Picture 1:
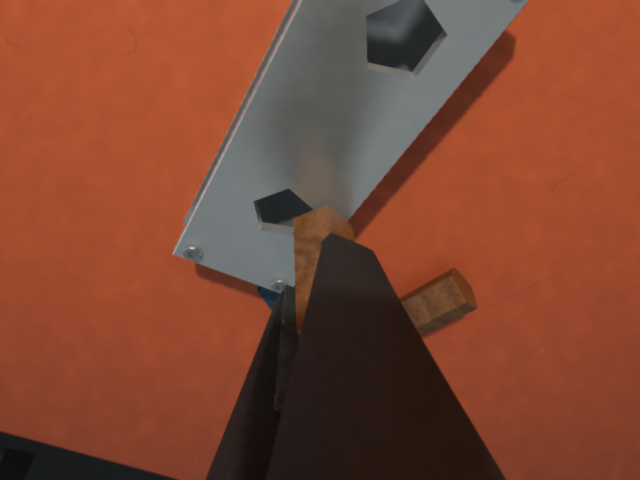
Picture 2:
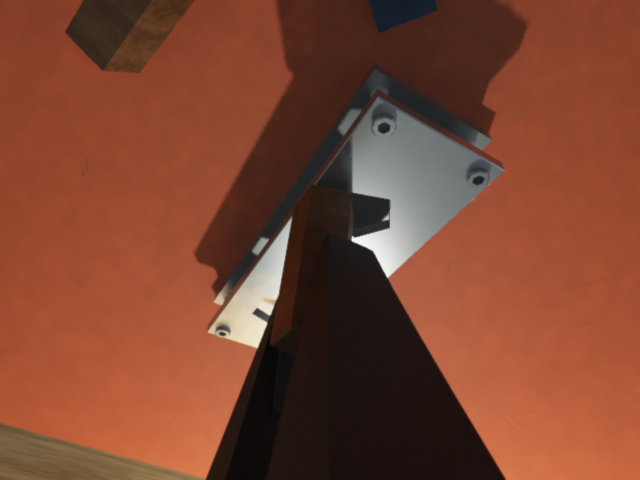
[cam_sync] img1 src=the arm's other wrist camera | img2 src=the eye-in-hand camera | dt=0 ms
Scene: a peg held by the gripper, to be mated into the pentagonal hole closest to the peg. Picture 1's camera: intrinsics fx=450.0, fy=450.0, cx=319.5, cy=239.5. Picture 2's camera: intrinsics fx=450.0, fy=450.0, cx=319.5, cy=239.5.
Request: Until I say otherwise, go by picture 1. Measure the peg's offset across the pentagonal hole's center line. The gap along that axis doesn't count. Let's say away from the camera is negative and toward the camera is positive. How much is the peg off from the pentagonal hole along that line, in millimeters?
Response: -4.4 mm
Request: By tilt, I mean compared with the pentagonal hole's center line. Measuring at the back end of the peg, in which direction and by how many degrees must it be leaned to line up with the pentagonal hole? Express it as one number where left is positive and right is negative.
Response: +3.4°
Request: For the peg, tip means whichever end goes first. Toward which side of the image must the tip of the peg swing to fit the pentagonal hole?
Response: Right
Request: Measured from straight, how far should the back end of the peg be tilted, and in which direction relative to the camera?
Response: 5.8°, away from the camera
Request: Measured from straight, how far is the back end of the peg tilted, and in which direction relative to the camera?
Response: 5.8°, toward the camera
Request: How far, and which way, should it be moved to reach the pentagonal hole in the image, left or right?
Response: 11.9 mm left
